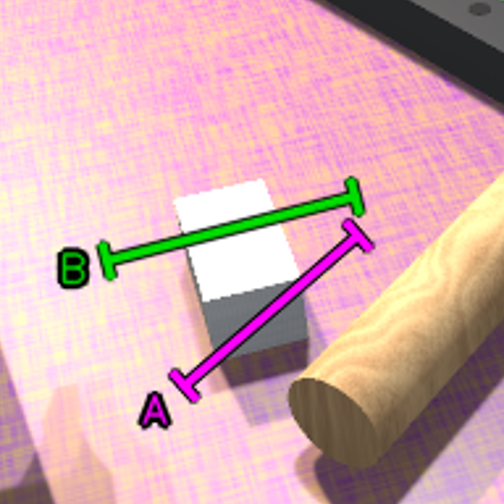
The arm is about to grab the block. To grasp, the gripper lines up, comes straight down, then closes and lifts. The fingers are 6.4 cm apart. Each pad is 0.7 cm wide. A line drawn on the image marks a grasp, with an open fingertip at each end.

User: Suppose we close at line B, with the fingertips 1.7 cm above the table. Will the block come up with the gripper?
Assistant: Yes.
